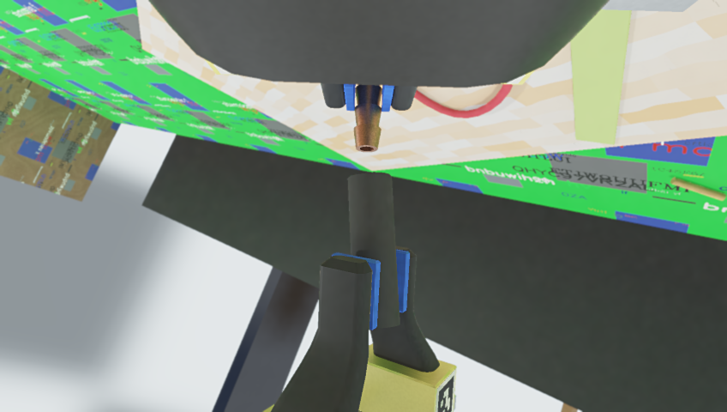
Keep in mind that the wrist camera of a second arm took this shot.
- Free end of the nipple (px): [366, 148]
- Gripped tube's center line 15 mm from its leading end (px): [372, 230]
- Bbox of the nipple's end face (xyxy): [355, 145, 377, 152]
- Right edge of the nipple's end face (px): [377, 149]
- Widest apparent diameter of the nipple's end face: 22 px
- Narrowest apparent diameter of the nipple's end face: 7 px
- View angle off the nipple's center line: 71°
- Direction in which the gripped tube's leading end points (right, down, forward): [-0.05, -0.99, 0.14]
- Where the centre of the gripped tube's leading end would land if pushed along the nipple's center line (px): [370, 152]
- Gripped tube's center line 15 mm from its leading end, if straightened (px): [368, 230]
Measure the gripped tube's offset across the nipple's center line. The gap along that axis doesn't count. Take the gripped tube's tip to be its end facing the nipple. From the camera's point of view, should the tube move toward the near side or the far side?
Toward the near side.
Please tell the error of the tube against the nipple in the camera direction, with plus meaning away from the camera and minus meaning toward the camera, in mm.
+3 mm
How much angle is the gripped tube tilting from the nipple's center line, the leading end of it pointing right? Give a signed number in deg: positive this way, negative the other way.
-5
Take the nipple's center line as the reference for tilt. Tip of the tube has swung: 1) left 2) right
1
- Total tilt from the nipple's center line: 5°
